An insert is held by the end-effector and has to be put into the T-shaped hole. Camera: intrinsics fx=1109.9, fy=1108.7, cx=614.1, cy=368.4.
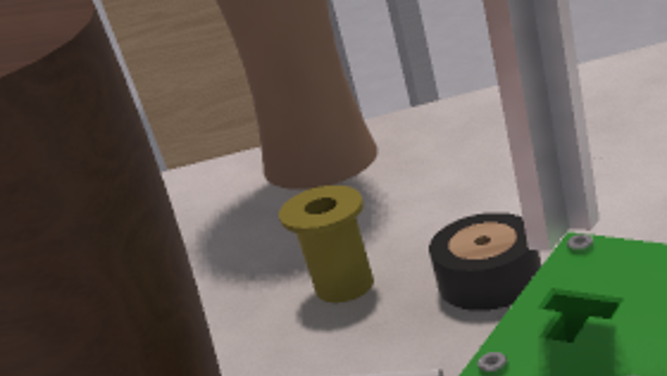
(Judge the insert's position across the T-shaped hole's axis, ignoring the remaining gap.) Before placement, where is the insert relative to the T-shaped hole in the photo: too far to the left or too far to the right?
It's too far to the left.

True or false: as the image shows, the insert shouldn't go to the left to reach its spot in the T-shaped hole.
True

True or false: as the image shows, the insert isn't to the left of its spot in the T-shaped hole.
False

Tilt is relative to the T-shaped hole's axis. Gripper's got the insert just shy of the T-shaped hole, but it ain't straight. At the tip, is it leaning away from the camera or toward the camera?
Toward

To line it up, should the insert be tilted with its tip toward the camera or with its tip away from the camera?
Tilt it 4.6° with its tip away from the camera.

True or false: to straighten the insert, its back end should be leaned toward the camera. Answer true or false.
true
